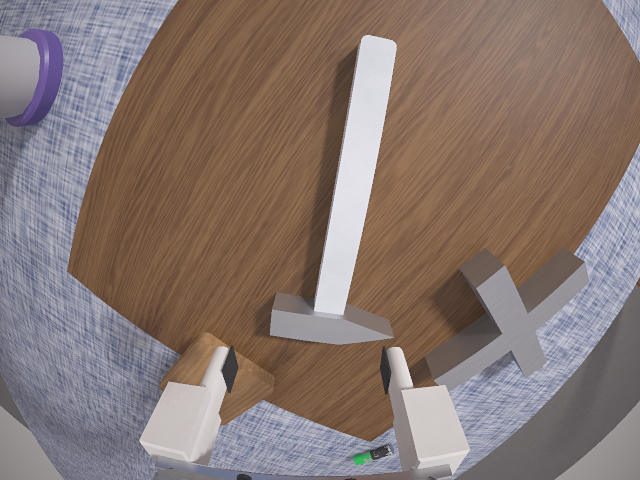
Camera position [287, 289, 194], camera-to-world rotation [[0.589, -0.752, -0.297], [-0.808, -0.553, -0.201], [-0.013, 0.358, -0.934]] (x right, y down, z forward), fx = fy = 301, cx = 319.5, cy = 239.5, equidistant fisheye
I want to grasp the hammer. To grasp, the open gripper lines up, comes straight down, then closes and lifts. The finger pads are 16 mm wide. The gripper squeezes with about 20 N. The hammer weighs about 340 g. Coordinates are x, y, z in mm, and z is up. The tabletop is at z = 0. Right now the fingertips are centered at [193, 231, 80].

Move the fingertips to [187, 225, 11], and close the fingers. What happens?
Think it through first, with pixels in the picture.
Open fingertips: [262, 301] and [366, 300]
Their height above the table: 11 mm
Way in: clear.
The fingers overlap it by 12 mm from their tips.
Width at the pads: 53 mm
Once gripped, the pads press on it about 10° from head-on.
Weight: about 340 g
Center of mass: [324, 307], 9 mm horizontally from the middle of where it's gripped
The pads can hold that.
Answer: It's held firmly, and lifts cleanly.
